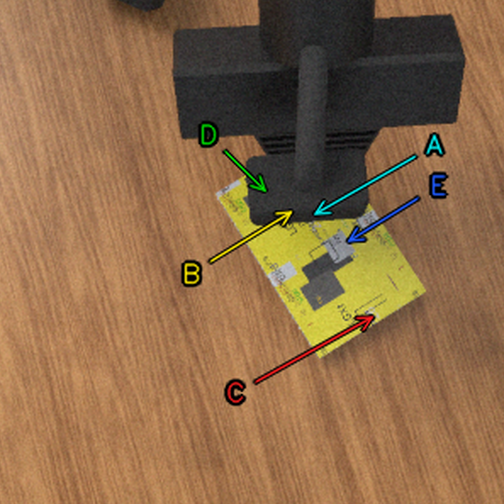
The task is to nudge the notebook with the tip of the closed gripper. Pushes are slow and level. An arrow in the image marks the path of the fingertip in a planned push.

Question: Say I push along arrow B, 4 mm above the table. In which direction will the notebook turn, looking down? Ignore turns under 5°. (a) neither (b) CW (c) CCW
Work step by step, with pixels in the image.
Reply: The push goes from [210, 261] to [290, 212].
In the image, it goes mostly right.
The center of mass is at [319, 243].
The push's line passes above the center of mass.
Pushing right, above the center of mass, turns it clockwise.
Answer: b
